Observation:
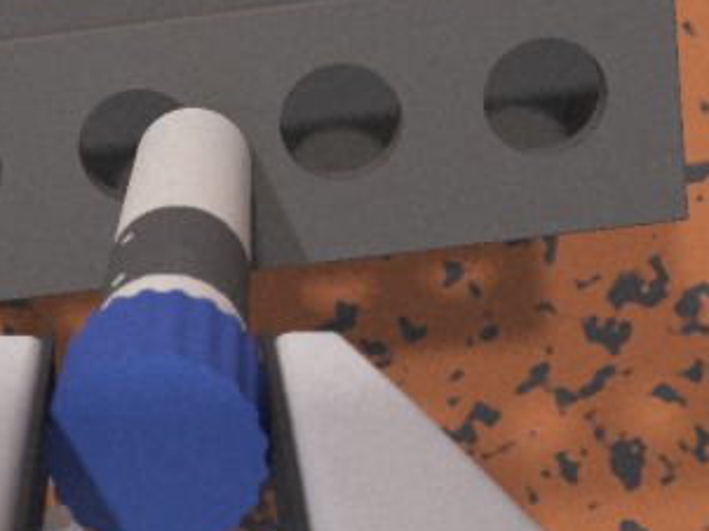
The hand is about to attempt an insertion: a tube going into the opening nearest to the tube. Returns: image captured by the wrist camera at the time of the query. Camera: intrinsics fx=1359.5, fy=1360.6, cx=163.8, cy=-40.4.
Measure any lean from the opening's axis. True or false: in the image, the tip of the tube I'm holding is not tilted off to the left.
True
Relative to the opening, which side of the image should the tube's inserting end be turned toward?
Left
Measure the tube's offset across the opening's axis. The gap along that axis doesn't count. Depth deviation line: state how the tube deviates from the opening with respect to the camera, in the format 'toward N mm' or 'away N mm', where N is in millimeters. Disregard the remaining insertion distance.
away 0.9 mm
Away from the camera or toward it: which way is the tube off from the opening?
away
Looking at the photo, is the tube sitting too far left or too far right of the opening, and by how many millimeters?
Too far right, 7.1 mm
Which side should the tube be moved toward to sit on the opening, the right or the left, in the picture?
left
